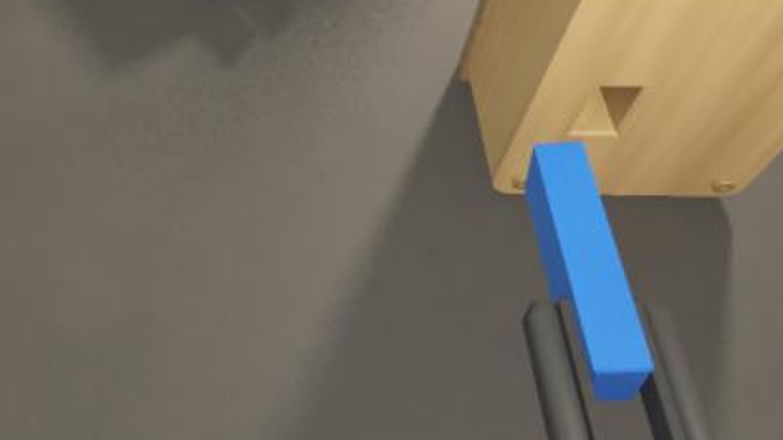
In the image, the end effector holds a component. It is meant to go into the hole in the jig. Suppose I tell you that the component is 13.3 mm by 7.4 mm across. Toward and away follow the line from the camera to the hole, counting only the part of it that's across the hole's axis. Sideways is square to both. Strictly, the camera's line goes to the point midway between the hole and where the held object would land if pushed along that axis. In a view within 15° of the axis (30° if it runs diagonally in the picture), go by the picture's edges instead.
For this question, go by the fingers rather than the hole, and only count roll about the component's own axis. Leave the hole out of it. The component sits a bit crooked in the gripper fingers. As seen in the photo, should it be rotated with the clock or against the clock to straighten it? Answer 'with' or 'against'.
with
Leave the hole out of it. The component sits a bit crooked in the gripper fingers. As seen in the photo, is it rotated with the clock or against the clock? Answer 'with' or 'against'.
against
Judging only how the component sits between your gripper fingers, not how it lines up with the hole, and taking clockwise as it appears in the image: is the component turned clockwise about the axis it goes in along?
No
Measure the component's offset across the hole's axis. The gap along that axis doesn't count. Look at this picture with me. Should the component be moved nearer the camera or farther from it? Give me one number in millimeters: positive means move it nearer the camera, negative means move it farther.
-8.7 mm
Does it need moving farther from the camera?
Yes.
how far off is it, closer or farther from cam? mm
closer, 8.7 mm
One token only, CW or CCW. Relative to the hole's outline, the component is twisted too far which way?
CCW
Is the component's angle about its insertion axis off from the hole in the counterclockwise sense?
Yes.
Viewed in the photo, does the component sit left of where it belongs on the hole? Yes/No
Yes
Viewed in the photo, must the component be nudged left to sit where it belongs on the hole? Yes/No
No
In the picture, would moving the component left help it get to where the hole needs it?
No
